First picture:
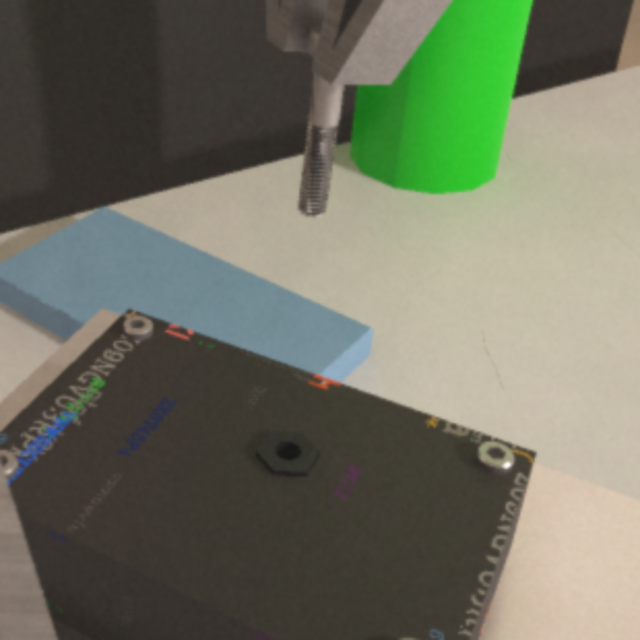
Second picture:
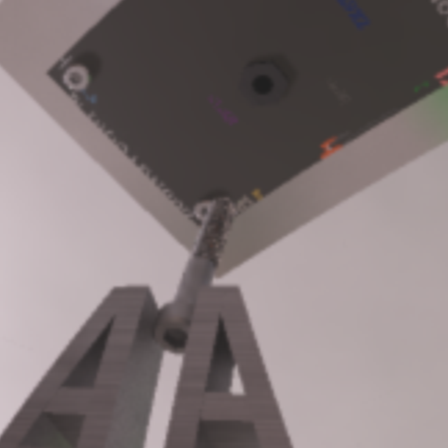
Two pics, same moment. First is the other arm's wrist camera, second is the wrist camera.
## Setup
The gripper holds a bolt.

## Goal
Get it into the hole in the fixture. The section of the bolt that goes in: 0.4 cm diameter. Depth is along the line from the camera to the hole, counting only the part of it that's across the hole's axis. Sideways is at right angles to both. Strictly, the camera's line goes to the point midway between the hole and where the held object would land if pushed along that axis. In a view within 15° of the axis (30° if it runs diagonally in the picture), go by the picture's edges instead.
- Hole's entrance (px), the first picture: (287, 450)
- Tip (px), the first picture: (311, 210)
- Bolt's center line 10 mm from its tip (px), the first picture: (320, 146)
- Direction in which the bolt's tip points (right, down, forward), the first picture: [-0.02, 0.84, 0.55]
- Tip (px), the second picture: (222, 208)
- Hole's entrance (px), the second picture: (262, 84)
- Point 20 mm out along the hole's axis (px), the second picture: (247, 128)
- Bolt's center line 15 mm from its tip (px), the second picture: (198, 275)
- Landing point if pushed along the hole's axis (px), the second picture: (263, 87)
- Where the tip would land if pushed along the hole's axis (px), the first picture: (291, 449)
